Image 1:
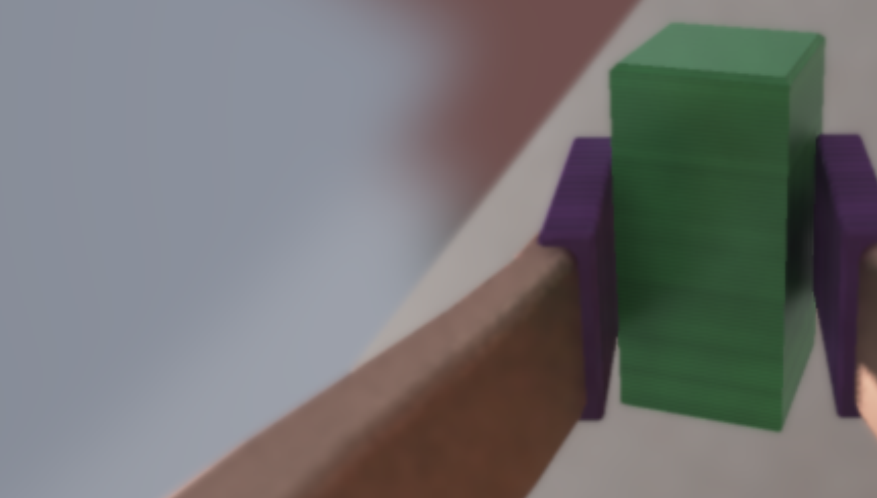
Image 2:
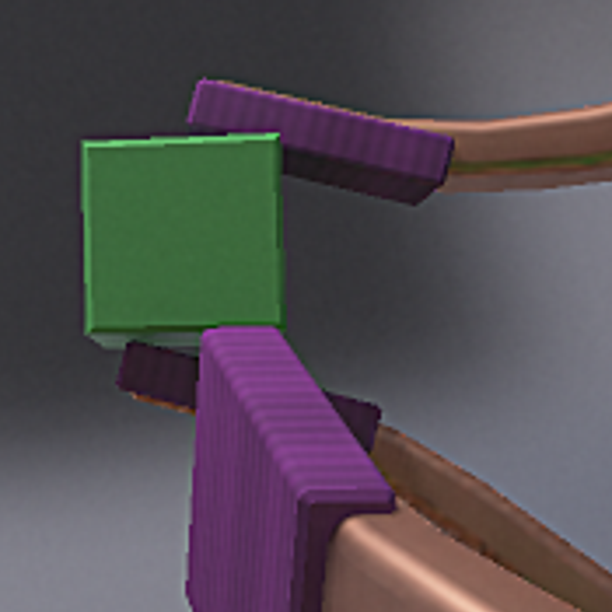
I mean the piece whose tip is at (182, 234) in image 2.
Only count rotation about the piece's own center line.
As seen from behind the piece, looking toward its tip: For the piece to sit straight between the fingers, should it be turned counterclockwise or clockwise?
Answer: Counterclockwise

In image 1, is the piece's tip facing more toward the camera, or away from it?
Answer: Away

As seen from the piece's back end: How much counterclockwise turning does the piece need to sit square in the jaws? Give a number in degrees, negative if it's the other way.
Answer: 16

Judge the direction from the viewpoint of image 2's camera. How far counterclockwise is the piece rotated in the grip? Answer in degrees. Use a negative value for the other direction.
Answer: 16

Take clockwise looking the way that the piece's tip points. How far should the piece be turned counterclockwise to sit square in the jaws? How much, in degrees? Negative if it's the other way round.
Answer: 16
